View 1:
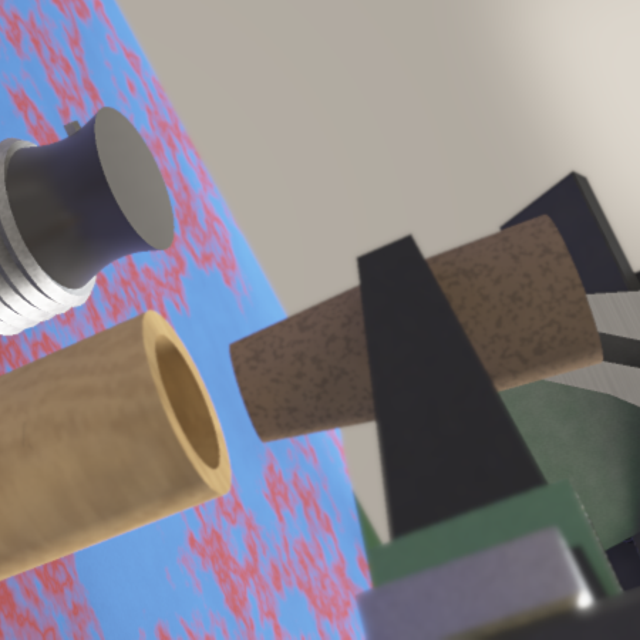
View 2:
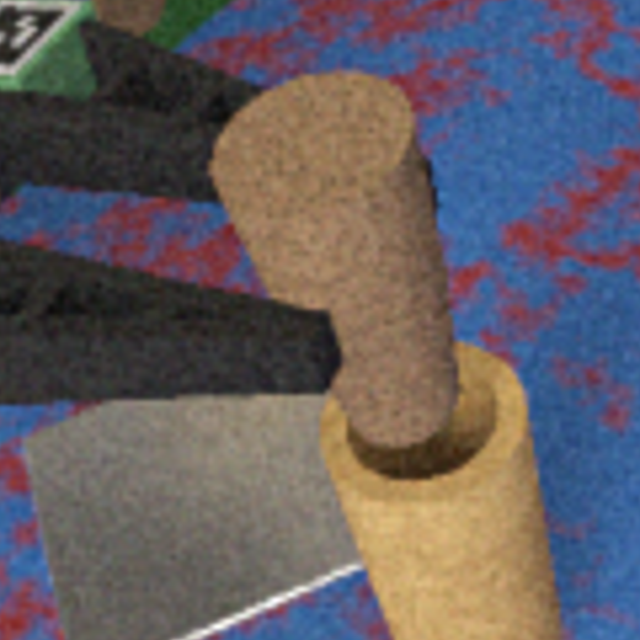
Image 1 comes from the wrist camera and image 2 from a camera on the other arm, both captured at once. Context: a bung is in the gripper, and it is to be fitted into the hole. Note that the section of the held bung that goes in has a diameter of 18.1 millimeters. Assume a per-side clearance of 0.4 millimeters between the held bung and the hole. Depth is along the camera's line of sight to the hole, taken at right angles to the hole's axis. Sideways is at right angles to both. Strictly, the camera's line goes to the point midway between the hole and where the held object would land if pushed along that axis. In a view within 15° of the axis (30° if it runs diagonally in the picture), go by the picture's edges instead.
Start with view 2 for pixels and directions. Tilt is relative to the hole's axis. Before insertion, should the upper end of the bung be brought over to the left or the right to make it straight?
right
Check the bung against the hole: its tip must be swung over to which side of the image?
Left
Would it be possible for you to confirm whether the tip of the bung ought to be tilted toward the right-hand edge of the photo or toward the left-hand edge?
It ought to be tilted toward the left-hand edge.
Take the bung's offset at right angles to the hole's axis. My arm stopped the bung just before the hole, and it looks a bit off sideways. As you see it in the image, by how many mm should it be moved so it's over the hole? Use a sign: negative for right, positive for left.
-1.5 mm
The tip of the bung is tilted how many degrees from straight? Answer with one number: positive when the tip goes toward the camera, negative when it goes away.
-5°
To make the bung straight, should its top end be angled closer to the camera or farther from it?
It should be angled farther from the camera.
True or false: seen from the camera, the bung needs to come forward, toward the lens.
False
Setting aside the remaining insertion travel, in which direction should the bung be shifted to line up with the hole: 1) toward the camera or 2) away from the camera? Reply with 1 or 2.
2
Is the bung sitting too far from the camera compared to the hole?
No
